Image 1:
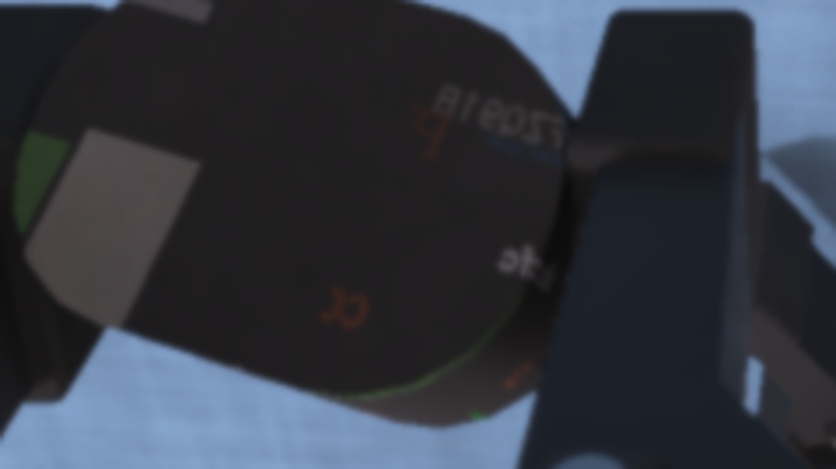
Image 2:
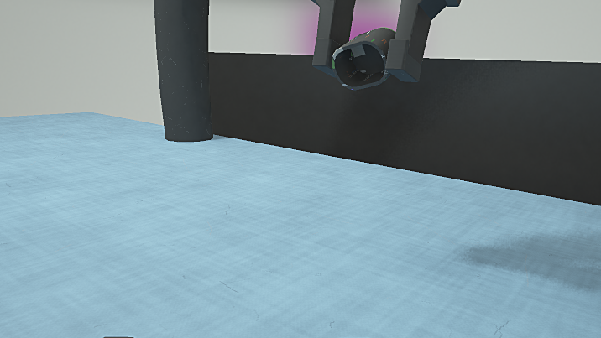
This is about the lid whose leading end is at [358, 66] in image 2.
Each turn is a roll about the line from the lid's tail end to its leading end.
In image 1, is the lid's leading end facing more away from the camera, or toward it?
away

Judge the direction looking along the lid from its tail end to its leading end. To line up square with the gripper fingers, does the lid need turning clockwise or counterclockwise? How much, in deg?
counterclockwise, 15°

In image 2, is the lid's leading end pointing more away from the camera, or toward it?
toward

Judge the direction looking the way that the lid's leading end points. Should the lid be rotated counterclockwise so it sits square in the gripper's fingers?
yes

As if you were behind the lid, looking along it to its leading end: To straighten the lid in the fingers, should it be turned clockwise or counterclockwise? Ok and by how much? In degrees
counterclockwise, 15°

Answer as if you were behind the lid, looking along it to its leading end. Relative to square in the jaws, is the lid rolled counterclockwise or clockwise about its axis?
clockwise
